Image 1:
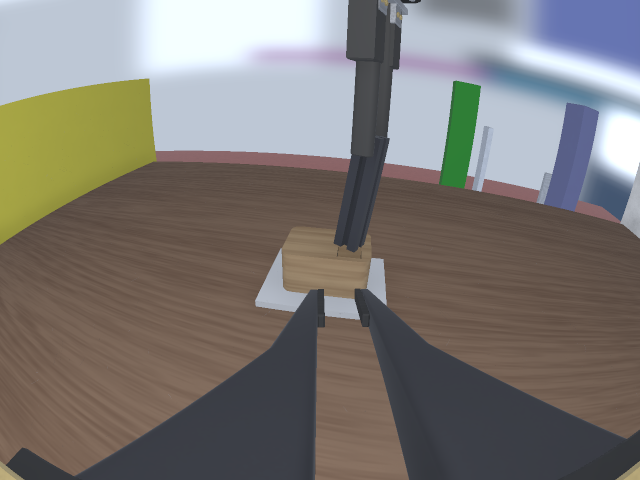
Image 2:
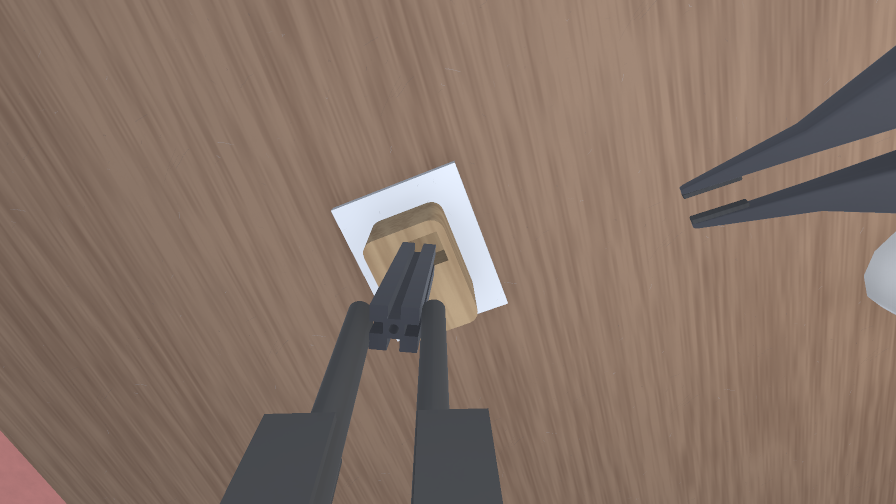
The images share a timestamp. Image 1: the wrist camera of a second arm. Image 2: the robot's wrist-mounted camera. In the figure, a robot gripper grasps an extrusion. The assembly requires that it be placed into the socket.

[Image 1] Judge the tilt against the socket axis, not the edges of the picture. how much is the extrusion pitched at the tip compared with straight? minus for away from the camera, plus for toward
+2°

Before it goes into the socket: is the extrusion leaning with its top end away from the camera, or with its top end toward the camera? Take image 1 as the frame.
away

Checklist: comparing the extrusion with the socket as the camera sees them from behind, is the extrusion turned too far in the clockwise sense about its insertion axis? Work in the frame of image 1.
Yes

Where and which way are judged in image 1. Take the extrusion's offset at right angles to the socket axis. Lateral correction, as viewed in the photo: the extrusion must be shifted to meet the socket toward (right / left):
Right

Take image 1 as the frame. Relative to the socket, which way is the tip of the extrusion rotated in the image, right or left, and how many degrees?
Left, 7 degrees

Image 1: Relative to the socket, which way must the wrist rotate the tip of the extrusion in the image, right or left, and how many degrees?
Right, 7 degrees

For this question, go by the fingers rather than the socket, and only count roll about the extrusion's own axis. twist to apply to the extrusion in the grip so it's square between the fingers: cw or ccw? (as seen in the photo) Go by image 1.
ccw

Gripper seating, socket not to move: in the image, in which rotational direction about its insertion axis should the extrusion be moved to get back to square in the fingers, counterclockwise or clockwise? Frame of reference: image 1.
Counterclockwise

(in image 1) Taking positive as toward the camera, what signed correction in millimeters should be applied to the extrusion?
+6 mm

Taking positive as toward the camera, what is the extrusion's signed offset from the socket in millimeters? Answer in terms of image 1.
-6 mm
